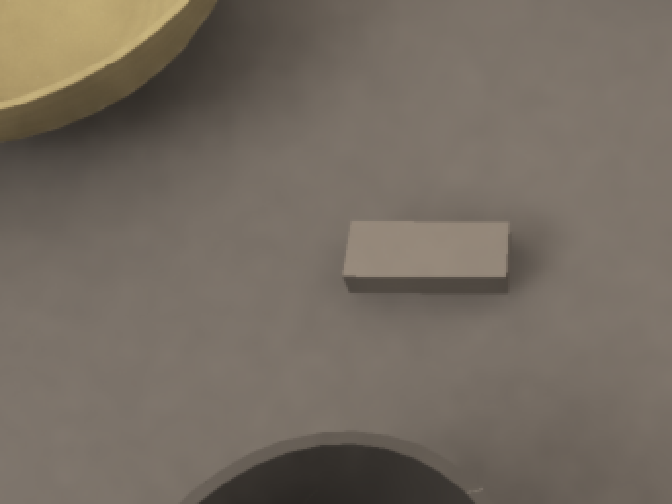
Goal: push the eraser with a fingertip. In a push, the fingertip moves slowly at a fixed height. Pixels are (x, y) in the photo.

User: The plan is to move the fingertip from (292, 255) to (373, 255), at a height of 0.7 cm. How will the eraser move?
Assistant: It slides along with almost no turn.
